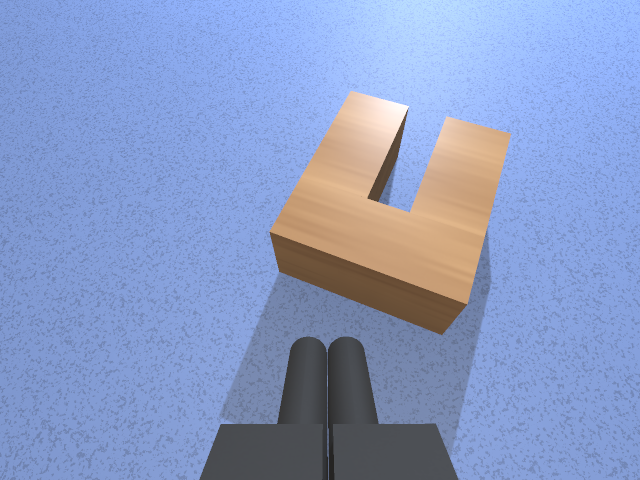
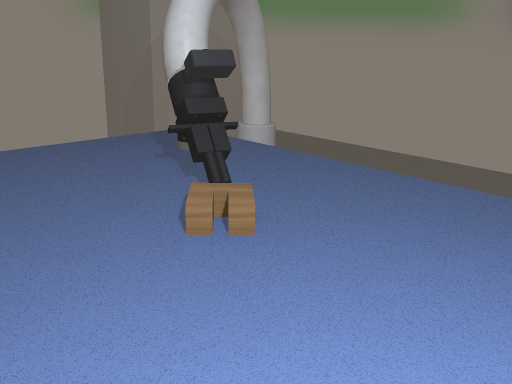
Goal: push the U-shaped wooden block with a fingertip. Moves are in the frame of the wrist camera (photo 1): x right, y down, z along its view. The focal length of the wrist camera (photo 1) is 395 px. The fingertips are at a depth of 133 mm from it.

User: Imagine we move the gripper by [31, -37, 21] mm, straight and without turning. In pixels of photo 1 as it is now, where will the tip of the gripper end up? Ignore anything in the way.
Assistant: [407, 255]

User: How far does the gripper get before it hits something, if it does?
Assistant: About 24 mm
